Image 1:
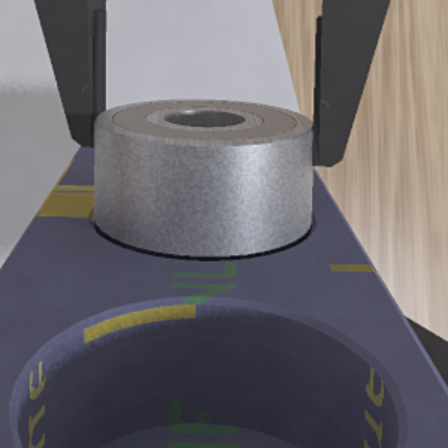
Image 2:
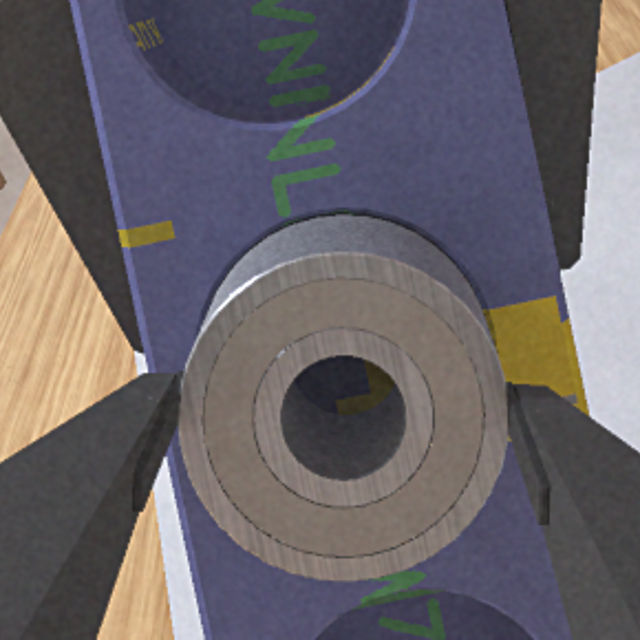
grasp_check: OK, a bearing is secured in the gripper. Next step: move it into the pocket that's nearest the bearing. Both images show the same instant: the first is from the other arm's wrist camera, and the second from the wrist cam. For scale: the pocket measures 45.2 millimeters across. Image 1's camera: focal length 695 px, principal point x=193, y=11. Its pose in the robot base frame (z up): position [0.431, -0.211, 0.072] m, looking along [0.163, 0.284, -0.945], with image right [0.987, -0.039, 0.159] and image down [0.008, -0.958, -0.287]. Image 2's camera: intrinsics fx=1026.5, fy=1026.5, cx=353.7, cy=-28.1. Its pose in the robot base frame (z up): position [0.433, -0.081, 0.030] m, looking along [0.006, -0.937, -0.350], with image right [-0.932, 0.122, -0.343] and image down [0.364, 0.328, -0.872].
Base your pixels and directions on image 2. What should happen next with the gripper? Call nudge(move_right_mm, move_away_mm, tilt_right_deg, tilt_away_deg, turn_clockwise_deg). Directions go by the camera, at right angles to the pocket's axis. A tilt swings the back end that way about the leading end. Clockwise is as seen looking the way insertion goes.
nudge(0.0, 0.0, 0, 0, 0)
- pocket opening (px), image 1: x=202, y=214
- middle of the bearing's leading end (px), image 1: x=202, y=212
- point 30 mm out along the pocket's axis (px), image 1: x=205, y=71
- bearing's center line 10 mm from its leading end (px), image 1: x=203, y=165
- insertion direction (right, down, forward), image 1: [-0.02, 1.00, 0.06]
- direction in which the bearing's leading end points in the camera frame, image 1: [-0.02, 1.00, 0.05]
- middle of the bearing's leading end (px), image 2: x=345, y=360
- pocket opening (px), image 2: x=345, y=359
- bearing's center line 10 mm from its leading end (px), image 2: x=344, y=387
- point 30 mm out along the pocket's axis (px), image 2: x=342, y=451
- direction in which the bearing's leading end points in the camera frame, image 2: [0.00, -0.01, 1.00]
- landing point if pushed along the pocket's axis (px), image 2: x=345, y=359
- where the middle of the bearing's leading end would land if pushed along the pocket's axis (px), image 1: x=202, y=214
